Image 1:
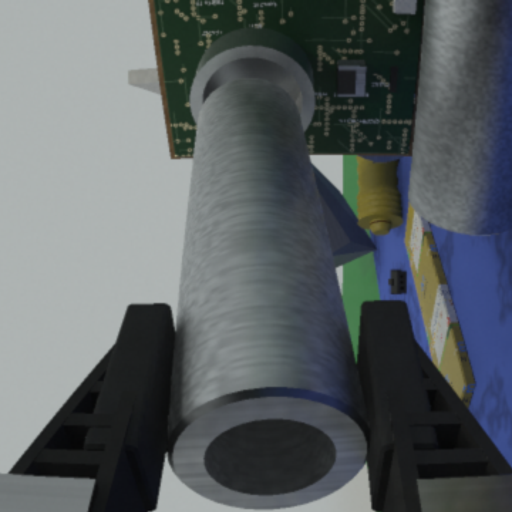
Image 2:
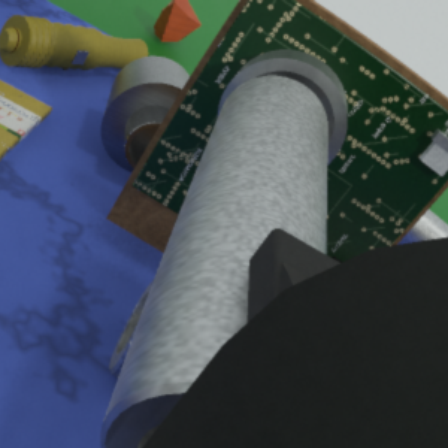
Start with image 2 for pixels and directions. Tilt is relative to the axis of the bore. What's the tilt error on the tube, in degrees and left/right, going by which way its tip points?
3° left

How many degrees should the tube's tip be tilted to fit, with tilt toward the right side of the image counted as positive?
3°

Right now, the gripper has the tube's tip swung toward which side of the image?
Left

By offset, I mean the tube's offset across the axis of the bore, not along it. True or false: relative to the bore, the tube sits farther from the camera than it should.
False

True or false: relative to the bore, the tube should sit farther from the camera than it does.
True

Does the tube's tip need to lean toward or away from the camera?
It needs to lean away from the camera.

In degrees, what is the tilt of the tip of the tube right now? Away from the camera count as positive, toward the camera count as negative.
-6°

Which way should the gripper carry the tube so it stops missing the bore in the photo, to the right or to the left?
It should carry it to the right.
